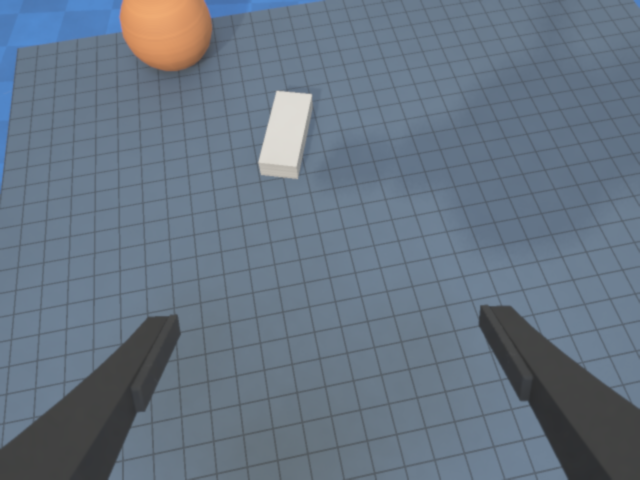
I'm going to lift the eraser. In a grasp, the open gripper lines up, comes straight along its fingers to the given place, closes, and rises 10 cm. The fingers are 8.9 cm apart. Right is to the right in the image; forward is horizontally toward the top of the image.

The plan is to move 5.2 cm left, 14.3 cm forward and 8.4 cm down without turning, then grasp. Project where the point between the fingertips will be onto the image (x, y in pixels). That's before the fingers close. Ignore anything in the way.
(239, 132)

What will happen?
It's held firmly, and lifts cleanly.

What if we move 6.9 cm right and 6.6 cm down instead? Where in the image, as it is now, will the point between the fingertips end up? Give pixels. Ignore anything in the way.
(498, 371)

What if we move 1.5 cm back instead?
(329, 368)

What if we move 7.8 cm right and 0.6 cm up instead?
(602, 309)
